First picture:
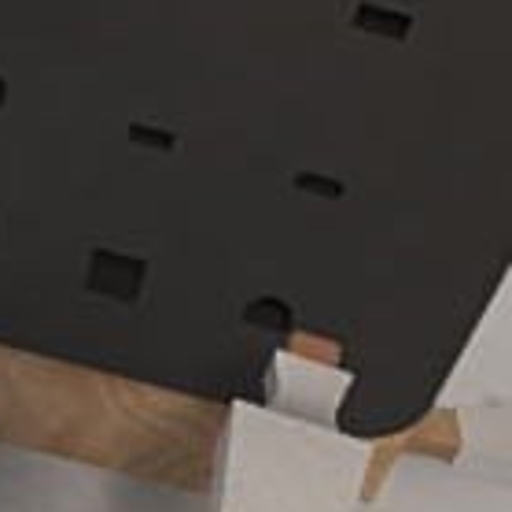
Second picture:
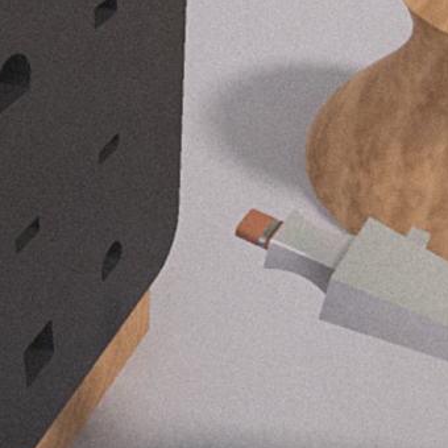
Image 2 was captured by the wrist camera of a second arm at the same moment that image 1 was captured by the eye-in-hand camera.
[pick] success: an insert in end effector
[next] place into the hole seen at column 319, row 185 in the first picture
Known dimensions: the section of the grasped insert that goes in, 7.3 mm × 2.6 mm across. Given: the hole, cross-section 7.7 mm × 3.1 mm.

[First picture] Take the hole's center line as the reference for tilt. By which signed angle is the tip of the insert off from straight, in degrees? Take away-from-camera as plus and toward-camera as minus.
-3.7°
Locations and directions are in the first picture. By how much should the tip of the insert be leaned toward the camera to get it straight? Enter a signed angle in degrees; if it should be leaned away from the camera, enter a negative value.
-3.7°
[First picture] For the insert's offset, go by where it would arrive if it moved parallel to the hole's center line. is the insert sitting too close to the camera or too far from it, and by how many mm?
too far from the camera, 10 mm
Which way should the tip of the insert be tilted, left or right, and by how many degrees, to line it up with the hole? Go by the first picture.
Left, 6.2 degrees
